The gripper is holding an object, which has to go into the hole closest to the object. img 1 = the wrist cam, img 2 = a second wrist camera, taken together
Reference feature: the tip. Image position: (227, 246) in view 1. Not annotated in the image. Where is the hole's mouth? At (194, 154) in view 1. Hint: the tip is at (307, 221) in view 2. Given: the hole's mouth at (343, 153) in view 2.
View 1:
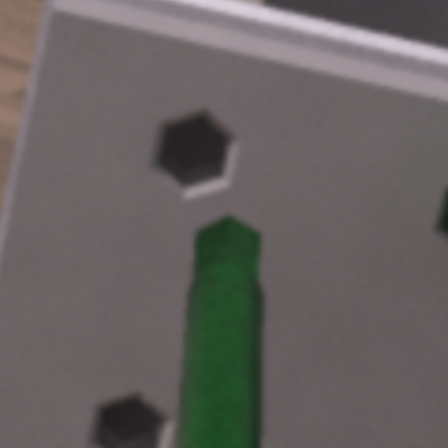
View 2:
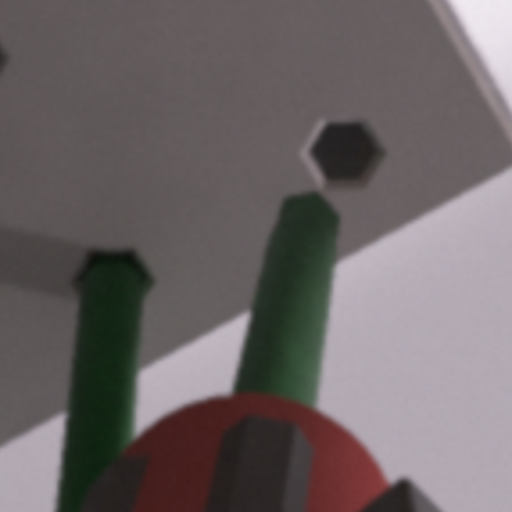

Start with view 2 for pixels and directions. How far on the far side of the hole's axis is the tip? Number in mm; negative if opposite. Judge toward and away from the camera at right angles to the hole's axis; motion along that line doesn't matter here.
-1.1

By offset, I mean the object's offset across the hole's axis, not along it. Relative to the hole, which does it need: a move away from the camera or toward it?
away

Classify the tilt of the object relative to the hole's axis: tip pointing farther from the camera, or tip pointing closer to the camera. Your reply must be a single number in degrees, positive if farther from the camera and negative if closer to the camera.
9

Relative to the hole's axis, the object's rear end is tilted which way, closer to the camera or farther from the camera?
closer

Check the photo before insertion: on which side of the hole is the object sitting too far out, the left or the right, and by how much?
The left, 4.1 mm

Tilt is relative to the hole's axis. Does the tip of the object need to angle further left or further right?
Further left

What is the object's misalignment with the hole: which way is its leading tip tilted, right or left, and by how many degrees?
Right, 4 degrees

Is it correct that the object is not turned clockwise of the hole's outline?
Yes

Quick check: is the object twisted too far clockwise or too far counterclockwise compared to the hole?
counterclockwise
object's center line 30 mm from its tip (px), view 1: (220, 417)
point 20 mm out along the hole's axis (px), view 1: (196, 211)
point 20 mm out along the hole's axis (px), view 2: (354, 233)
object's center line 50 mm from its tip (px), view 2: (275, 394)
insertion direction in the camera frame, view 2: [-0.07, -0.35, 0.94]
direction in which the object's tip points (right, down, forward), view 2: [0.01, -0.21, 0.98]
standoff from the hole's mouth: 18.6 mm
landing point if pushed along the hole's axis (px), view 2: (300, 147)
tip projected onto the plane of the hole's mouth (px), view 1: (223, 191)
